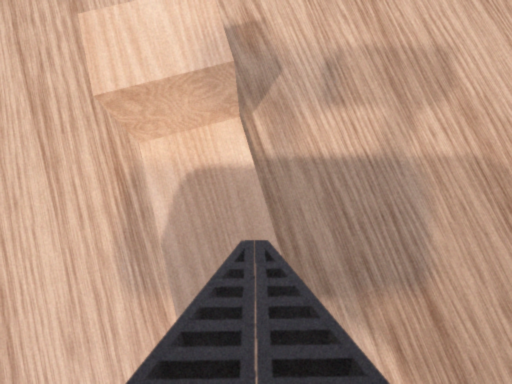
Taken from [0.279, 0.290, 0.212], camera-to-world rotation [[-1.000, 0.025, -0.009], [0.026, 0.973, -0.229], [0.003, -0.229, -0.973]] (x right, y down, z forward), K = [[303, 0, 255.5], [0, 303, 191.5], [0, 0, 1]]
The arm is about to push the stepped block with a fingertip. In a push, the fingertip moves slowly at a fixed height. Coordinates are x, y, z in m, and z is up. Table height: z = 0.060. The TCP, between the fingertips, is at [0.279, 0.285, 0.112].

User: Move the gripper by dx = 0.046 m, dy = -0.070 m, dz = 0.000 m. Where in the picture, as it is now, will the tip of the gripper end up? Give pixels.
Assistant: [128, 61]

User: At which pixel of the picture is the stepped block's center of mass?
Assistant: [197, 161]

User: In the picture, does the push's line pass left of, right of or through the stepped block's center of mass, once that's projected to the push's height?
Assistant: Through it

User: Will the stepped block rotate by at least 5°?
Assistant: No

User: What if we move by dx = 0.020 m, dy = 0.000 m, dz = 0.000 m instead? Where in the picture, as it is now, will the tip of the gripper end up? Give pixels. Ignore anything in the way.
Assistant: [194, 248]

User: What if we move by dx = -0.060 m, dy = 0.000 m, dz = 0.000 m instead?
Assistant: [435, 241]
